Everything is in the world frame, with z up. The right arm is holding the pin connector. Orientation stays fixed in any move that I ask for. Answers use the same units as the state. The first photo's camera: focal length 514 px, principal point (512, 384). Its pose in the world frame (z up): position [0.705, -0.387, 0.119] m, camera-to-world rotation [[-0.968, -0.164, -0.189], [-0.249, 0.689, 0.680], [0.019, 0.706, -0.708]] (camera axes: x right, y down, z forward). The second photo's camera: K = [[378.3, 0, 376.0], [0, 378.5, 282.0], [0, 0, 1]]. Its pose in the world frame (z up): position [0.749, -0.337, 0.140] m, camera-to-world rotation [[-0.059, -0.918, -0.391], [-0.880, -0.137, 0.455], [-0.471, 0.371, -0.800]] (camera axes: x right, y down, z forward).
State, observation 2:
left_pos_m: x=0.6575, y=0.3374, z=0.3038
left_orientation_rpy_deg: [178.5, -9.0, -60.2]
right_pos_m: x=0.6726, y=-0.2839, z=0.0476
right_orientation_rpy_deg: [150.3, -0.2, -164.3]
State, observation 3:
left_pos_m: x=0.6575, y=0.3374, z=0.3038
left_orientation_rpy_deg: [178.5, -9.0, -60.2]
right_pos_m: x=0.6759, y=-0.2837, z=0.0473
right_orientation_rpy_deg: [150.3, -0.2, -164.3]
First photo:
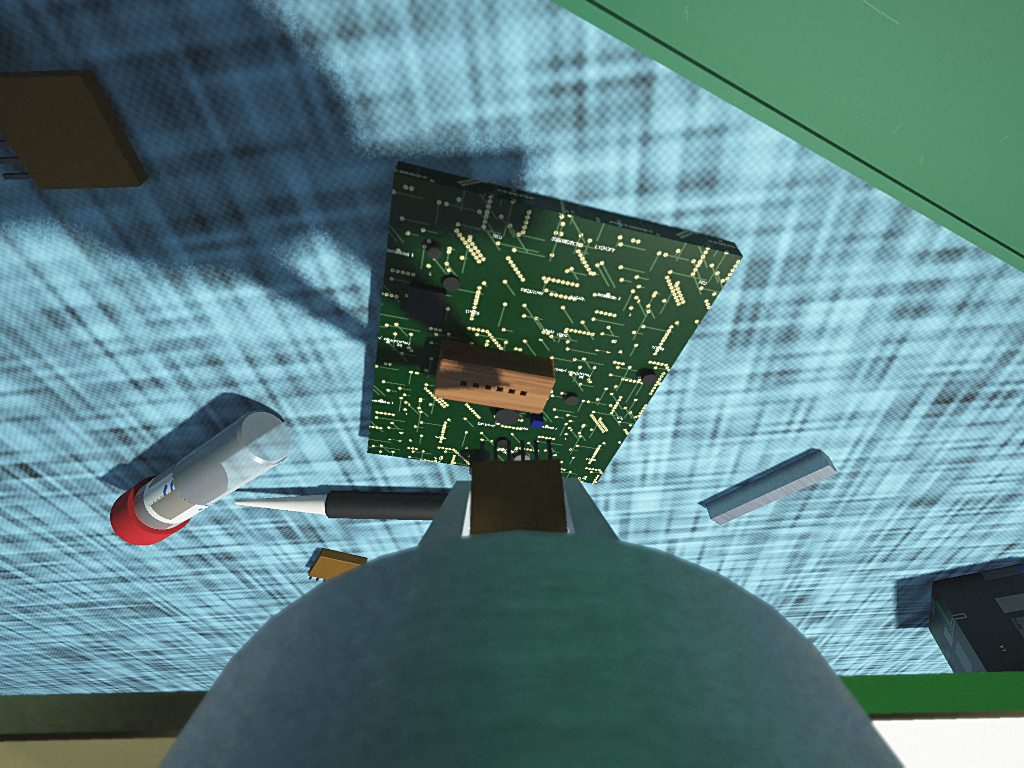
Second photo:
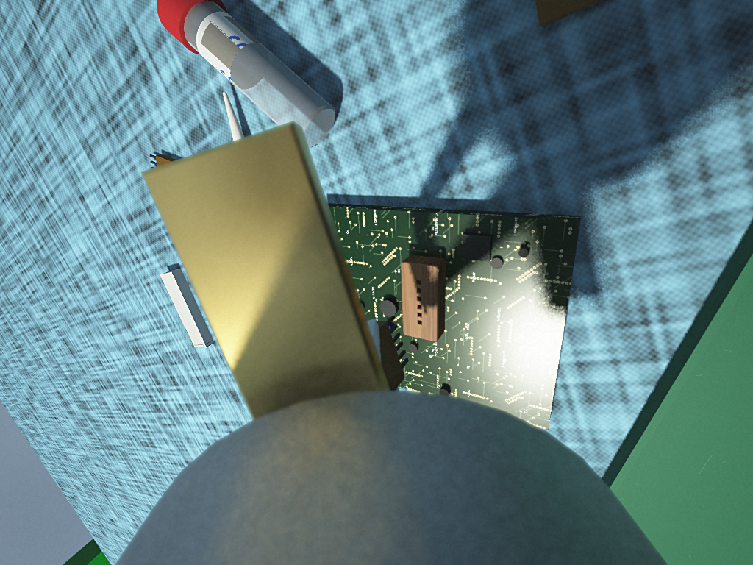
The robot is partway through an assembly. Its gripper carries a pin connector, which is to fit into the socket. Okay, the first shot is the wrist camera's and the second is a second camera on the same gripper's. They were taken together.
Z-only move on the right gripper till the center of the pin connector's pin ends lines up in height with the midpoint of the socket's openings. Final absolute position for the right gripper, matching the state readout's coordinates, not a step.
x=0.6759, y=-0.2837, z=0.0292
